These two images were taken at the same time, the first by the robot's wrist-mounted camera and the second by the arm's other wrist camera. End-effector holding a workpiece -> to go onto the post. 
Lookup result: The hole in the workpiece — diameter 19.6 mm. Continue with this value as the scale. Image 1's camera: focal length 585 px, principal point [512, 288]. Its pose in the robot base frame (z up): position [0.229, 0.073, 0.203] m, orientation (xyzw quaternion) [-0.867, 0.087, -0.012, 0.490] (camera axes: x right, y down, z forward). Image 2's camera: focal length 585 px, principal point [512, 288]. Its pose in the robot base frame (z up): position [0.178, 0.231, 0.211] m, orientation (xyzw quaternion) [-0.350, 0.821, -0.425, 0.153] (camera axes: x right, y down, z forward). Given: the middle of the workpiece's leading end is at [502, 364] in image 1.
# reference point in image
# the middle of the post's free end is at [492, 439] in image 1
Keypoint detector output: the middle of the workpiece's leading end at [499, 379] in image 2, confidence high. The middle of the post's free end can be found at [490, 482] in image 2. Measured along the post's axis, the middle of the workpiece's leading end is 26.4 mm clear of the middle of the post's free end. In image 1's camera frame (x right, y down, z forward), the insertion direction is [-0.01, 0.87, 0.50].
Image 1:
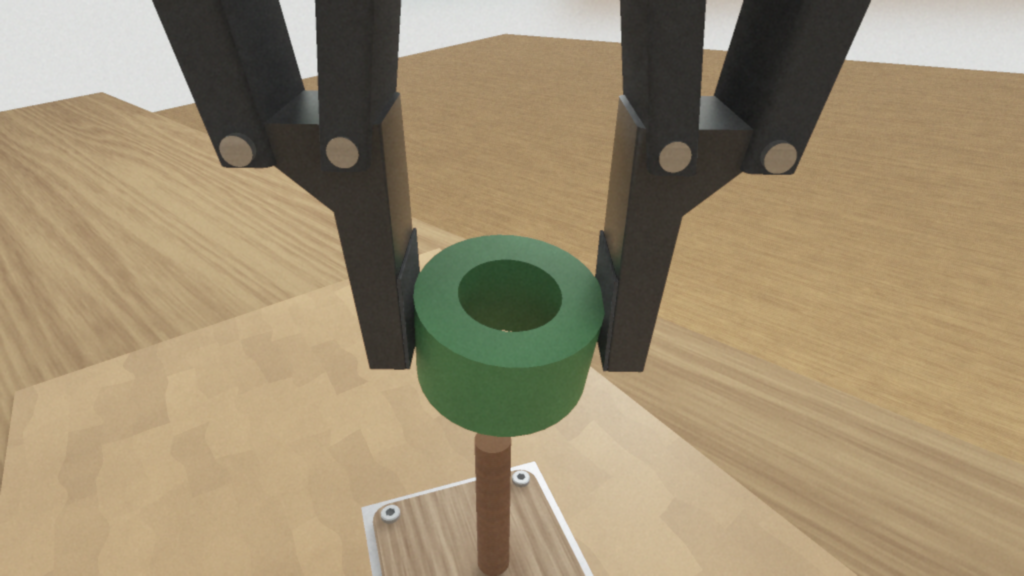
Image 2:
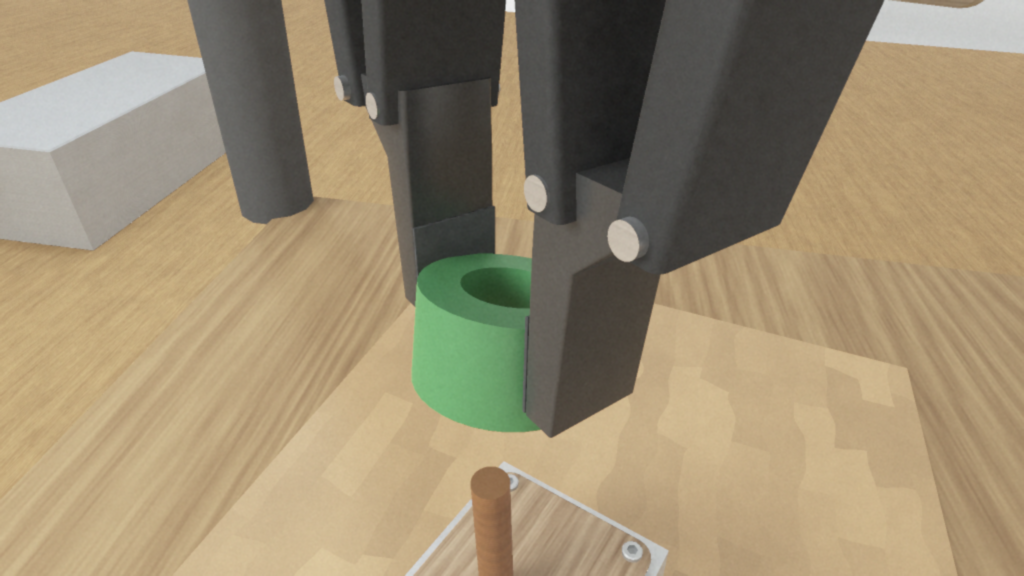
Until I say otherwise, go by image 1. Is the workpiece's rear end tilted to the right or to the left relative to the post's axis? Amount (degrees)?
4° right
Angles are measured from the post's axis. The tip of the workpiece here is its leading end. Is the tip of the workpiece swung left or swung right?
It's swung left.
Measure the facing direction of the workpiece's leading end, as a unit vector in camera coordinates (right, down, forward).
[-0.09, 0.73, 0.68]
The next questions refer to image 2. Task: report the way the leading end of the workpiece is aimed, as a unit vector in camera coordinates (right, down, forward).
[-0.12, 0.92, 0.38]
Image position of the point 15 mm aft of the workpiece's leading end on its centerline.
[508, 313]
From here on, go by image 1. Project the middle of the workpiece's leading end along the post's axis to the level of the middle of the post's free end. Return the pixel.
[501, 455]
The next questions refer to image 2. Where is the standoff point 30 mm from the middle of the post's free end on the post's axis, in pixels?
[484, 382]
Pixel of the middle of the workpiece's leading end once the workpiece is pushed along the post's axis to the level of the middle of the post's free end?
[503, 465]
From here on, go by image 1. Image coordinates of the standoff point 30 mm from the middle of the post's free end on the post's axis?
[492, 336]
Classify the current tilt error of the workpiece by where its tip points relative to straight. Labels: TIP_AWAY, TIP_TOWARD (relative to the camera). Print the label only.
TIP_AWAY
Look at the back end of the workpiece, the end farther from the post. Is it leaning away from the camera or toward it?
Toward it
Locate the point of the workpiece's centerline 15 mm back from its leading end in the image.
[507, 314]
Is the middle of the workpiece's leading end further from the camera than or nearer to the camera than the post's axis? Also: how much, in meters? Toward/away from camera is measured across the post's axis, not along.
0.0051 m nearer
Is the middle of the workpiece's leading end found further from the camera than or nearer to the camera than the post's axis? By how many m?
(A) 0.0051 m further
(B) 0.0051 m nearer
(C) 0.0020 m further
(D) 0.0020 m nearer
B
